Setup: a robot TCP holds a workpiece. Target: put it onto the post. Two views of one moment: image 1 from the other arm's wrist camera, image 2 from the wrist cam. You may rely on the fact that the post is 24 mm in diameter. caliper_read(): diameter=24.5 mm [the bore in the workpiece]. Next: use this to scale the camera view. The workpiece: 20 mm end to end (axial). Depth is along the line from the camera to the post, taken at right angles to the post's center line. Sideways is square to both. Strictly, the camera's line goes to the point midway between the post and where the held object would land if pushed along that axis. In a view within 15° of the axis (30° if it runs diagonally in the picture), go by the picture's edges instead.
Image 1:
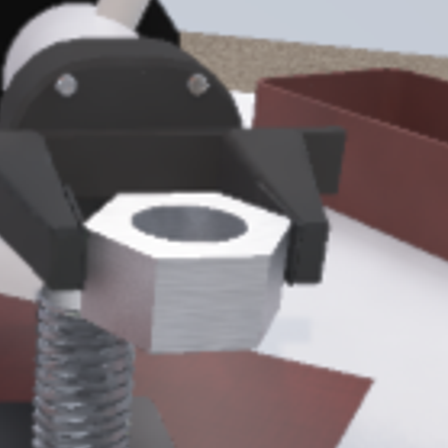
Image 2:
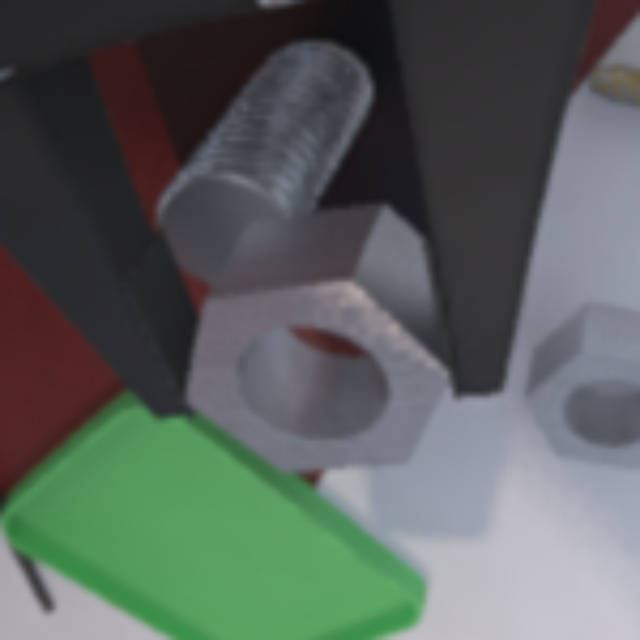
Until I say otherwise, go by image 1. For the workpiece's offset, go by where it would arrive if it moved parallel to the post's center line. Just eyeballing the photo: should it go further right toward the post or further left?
It should go further left.

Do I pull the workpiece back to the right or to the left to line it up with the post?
left

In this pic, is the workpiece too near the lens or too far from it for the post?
Too near

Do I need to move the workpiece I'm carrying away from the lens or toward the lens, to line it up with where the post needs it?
I need to move it away from the lens.
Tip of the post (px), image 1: x=87, y=291
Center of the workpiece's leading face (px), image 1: x=181, y=313
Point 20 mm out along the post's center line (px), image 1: x=91, y=207
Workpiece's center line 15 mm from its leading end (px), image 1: x=186, y=247
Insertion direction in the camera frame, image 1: [-0.03, 0.88, 0.48]
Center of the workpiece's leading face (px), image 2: x=344, y=304
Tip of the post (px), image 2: x=220, y=233
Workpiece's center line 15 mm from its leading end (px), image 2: x=320, y=363
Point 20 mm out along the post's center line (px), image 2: x=176, y=310
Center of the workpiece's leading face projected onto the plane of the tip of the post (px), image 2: x=346, y=299
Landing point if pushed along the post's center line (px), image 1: x=180, y=319
